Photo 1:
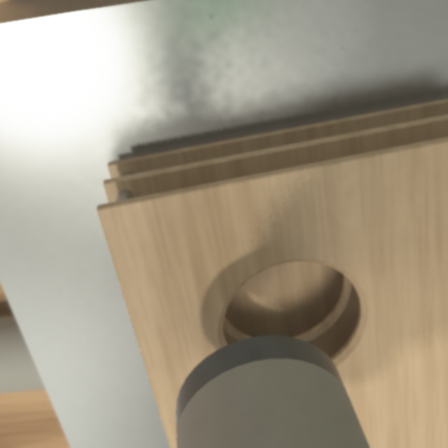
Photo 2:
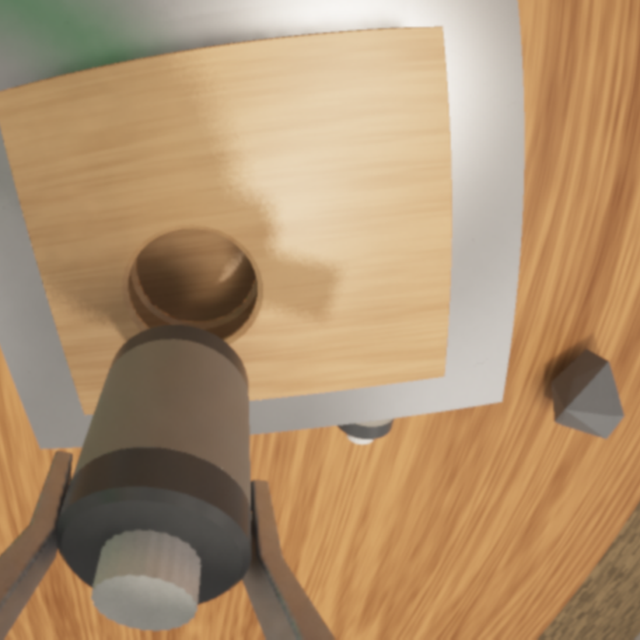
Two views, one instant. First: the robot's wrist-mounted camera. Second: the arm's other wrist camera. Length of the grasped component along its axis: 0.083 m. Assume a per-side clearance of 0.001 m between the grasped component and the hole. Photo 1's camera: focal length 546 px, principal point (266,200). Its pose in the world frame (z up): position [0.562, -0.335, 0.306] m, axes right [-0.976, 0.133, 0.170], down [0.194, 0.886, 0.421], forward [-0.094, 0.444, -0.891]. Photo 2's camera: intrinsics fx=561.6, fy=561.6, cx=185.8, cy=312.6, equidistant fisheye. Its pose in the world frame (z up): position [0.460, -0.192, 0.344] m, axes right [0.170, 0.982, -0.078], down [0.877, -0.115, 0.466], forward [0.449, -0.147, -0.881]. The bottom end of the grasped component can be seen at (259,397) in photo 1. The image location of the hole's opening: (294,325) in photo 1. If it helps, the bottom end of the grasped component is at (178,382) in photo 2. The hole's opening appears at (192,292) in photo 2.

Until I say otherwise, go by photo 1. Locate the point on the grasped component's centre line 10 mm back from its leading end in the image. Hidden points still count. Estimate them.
(265,426)
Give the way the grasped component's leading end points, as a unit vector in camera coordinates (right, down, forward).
[-0.17, -0.42, 0.89]
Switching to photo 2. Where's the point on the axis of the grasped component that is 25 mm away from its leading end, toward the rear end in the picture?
(170,432)
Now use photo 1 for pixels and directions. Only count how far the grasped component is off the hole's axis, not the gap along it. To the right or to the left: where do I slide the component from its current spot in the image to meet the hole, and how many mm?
To the right, 15.7 mm
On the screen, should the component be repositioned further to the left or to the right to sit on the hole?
It should be repositioned further to the right.
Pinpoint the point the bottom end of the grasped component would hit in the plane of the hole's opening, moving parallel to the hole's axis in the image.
(243,324)
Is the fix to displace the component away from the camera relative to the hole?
Yes
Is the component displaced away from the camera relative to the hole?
No
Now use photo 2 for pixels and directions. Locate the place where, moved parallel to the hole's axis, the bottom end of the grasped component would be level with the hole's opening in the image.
(186,333)
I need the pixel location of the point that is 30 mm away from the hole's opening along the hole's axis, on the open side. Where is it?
(185,334)
